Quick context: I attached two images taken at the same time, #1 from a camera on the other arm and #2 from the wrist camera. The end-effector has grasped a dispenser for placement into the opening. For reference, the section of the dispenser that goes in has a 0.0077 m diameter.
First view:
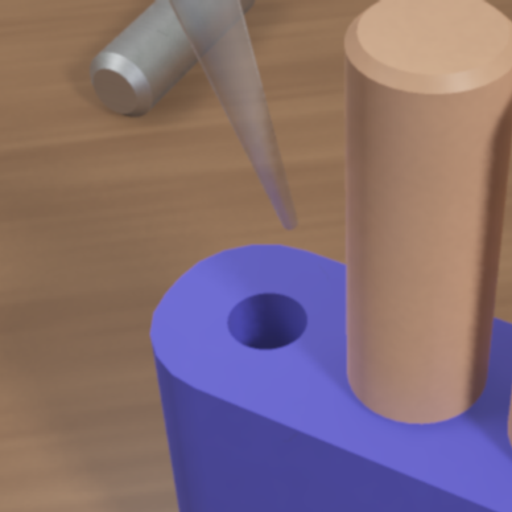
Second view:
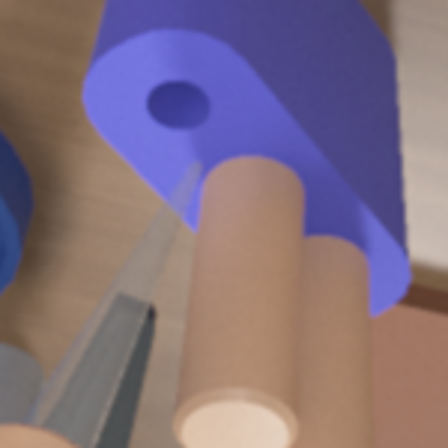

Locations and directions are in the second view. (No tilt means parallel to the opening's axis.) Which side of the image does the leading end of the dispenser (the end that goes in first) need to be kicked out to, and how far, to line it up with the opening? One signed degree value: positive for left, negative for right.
14°
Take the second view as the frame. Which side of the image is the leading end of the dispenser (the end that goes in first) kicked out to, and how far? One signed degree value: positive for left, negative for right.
-14°
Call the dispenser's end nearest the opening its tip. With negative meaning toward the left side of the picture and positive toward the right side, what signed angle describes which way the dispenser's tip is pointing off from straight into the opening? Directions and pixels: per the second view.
+14°
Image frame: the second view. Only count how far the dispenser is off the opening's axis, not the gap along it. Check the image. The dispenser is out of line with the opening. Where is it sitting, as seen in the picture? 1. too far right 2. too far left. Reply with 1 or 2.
1
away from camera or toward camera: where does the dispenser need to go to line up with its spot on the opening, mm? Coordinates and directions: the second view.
away from camera, 0.7 mm
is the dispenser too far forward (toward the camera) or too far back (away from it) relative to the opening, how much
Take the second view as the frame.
too far forward, 0.7 mm
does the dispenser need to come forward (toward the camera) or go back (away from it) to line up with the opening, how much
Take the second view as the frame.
back, 0.7 mm
